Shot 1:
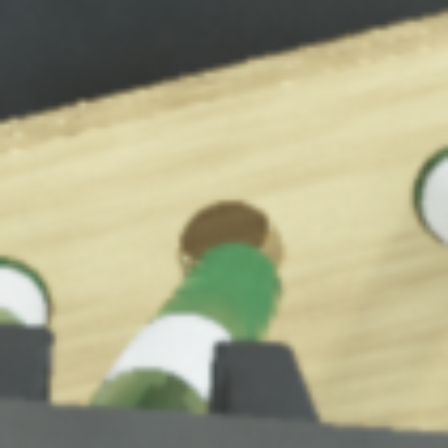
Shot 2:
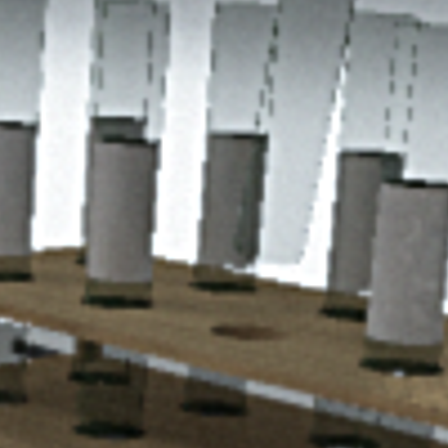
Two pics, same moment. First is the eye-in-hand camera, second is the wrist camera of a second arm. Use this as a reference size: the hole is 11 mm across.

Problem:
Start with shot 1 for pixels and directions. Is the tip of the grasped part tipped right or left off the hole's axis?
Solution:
right

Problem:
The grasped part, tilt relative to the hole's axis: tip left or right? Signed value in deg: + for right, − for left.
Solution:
9
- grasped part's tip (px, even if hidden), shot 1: (235, 288)

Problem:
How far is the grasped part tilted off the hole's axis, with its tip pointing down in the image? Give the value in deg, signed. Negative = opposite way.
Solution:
0
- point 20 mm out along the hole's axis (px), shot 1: (240, 285)
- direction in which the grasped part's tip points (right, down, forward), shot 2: [-0.12, 0.92, 0.36]
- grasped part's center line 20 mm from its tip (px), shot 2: (295, 112)
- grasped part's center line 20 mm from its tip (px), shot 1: (211, 327)
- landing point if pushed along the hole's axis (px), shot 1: (229, 270)
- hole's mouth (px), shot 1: (230, 252)

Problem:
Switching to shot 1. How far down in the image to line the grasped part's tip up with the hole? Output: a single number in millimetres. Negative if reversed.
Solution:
-2.0
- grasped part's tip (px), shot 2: (267, 255)
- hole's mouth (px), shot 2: (250, 332)
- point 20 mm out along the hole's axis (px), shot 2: (262, 187)
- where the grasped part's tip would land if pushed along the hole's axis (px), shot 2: (261, 331)

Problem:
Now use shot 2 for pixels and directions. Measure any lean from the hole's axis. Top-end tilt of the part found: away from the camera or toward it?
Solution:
The top end is tilted 7° toward the camera.

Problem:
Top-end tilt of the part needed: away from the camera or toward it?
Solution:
The top end needs tilting 7° away from the camera.
